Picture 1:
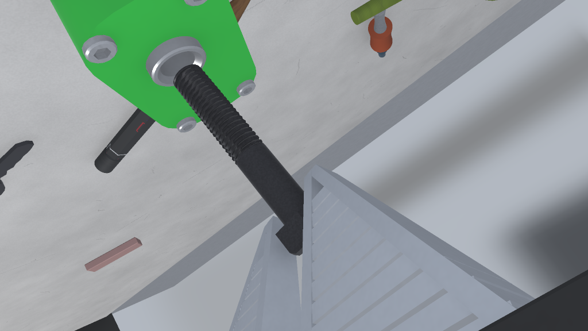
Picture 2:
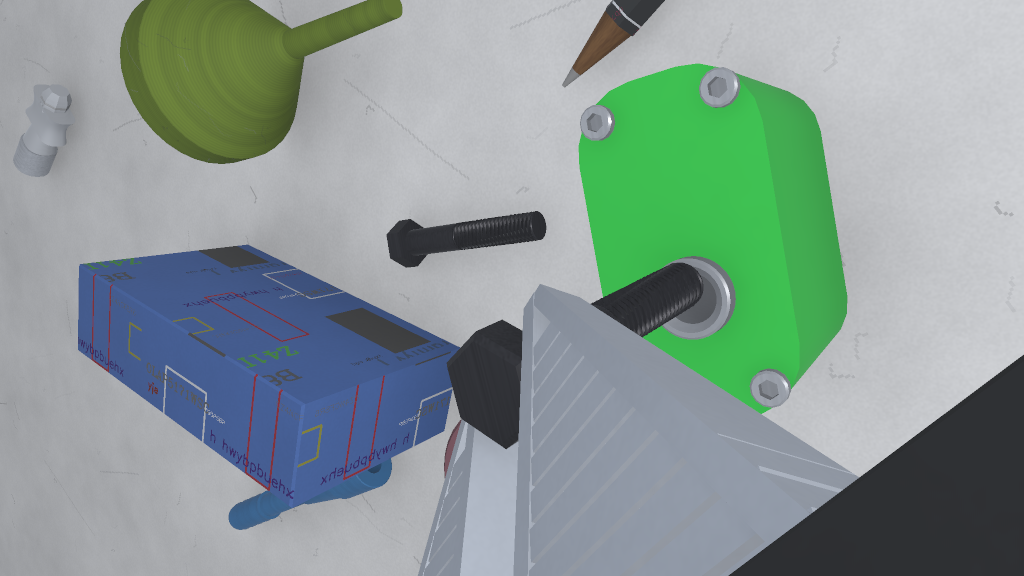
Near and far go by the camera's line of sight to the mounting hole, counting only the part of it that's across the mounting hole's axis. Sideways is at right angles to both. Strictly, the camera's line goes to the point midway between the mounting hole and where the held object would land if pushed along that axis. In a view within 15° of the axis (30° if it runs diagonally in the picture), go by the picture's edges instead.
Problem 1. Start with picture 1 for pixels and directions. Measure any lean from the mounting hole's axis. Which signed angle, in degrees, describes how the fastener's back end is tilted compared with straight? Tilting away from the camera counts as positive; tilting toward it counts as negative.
-6°
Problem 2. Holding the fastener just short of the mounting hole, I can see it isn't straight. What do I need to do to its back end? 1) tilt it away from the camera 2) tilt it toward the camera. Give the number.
1
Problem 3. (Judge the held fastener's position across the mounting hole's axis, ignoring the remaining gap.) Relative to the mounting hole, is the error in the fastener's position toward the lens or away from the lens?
Away from the lens
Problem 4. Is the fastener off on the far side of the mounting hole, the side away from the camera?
Yes
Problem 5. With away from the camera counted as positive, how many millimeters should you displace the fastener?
-3 mm
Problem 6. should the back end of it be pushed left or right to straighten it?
left
